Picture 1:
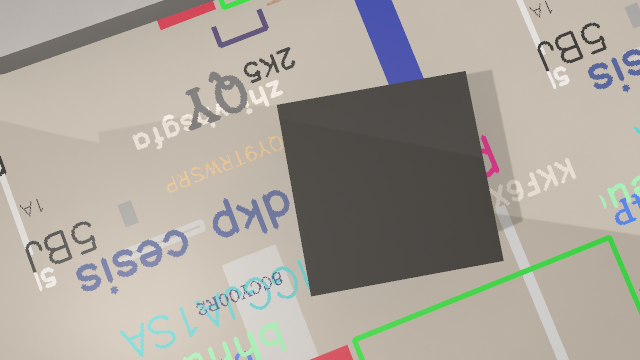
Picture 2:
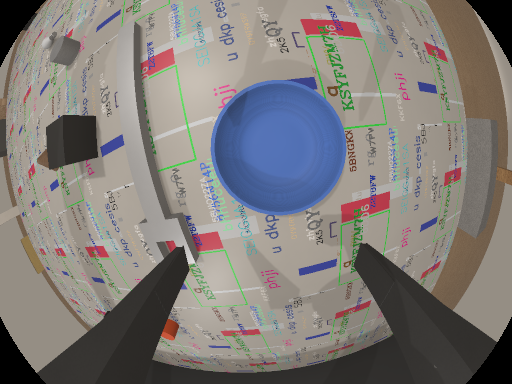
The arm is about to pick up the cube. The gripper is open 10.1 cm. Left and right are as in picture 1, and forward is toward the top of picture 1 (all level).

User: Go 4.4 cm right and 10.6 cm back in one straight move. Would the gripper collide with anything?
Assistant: No
